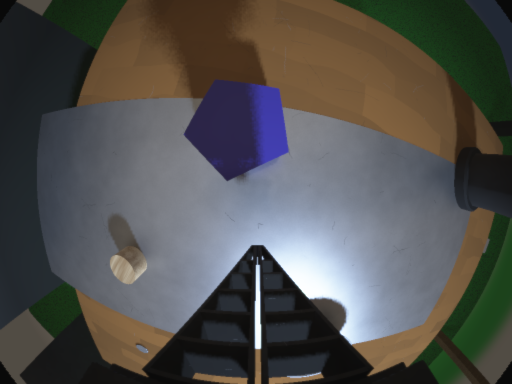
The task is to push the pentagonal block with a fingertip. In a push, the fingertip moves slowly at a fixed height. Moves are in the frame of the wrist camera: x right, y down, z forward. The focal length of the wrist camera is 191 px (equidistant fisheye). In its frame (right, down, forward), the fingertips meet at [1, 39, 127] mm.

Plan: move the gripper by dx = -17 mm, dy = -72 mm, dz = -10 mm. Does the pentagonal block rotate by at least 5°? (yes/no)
yes

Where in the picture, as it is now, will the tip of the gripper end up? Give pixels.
[231, 139]

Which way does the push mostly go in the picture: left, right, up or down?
up

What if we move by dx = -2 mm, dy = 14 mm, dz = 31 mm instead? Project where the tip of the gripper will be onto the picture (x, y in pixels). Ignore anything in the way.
[255, 254]

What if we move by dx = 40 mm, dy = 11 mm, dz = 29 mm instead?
[304, 250]

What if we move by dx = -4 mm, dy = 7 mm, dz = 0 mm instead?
[252, 258]

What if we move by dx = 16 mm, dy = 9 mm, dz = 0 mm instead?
[280, 260]

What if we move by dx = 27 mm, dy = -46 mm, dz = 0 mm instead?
[298, 181]
